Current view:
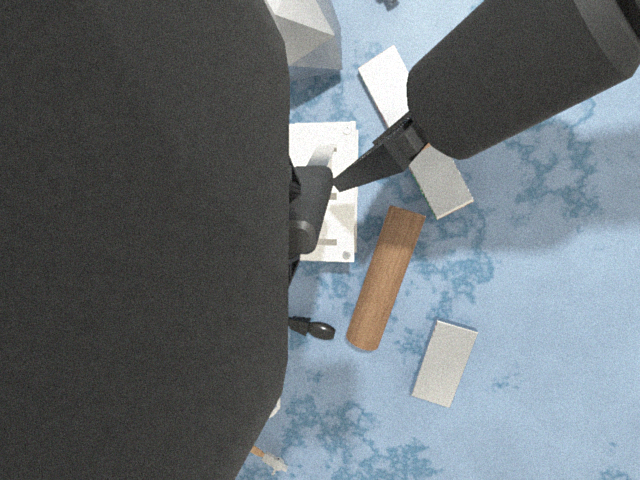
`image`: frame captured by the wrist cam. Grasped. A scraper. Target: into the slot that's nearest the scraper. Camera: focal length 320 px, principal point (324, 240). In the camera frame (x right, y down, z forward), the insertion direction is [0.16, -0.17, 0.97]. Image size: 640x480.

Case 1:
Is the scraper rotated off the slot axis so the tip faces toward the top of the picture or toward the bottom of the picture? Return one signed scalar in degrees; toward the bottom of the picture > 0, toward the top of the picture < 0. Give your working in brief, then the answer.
Tip at (326, 146)
50 mm back along its center line: (314, 172)
If it were straight, that would be at (312, 135)
The difference has a component of 36.0 px toward the bottom of the picture
At about 1.91 px/mm, that's 36.0 / 1.91 = 18.8 mm
Its rear end leans asin(18.8 / 50) = 22° that way, so its tip points toward the top of the picture
So: -22

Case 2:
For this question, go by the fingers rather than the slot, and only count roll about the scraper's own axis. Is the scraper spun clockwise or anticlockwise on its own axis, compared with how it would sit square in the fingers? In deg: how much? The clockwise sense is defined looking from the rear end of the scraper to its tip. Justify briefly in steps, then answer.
Across its tip, its midline runs from (319, 146) to (332, 146)
Square in the fingers, that would run from (319, 146) to (332, 146)
So it's rolled about 0°
So: 0 degrees

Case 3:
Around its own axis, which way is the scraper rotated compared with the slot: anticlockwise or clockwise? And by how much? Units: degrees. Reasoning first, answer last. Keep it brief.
Across its tip, its midline runs from (319, 146) to (332, 146)
Matched to the slot, that would run from (319, 146) to (332, 146)
So it's rolled about 0°
So: 0 degrees
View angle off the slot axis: 11 degrees
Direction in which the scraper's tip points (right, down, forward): [0.13, -0.53, 0.84]

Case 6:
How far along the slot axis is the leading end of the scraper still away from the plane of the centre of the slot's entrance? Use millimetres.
Can't tell exactly from nearly end-on: roughly 3 to 27 mm. A side view would settle it.
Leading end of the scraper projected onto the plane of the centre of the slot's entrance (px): (328, 148)
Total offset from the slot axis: 1.5 mm
